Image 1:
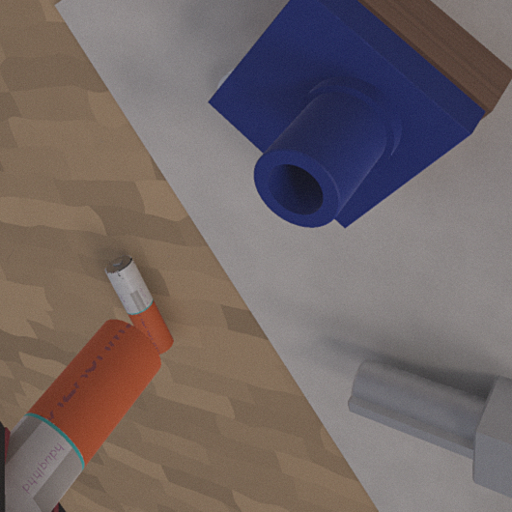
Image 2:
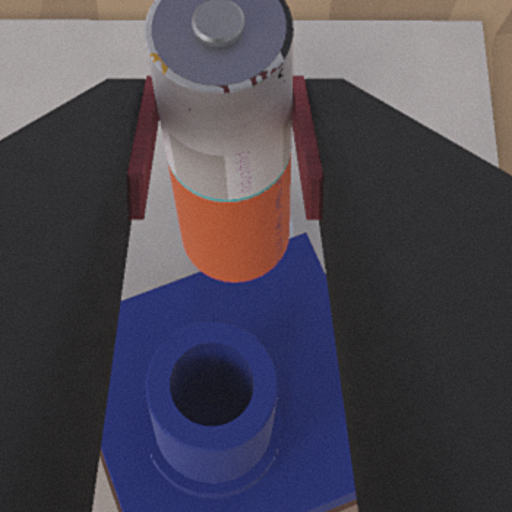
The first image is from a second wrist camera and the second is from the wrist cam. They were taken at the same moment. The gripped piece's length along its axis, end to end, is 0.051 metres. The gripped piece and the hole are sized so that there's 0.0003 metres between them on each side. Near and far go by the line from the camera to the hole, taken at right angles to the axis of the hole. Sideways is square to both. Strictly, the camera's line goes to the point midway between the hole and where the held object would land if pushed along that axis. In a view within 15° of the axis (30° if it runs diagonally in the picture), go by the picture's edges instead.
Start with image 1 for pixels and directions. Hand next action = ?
Swing the gripped piece's back end 2.1° toward the camera, pivoting on its tip. Move the gripped piece 5.2 mm right and 2.0 mm toward the camera. Then push it straight in.
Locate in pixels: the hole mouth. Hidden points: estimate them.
[294, 189]
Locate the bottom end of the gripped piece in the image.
[132, 344]
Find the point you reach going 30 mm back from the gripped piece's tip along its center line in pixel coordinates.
[37, 462]
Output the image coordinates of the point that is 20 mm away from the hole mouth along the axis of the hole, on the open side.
[256, 237]
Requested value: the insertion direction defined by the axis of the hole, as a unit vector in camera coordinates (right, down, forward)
[0.60, -0.51, 0.62]
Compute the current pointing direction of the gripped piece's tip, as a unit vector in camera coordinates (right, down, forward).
[0.59, -0.54, 0.60]
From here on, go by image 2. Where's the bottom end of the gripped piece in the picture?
[235, 232]
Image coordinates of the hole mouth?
[211, 383]
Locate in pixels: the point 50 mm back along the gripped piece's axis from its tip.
[218, 26]
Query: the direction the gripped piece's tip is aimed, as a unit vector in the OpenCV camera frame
[0.04, 0.48, 0.87]
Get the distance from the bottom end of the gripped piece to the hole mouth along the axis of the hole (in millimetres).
61.5 mm
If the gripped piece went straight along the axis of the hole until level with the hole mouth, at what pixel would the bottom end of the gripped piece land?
[232, 360]
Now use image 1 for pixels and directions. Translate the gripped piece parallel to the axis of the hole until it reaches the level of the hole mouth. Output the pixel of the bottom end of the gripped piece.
[274, 180]
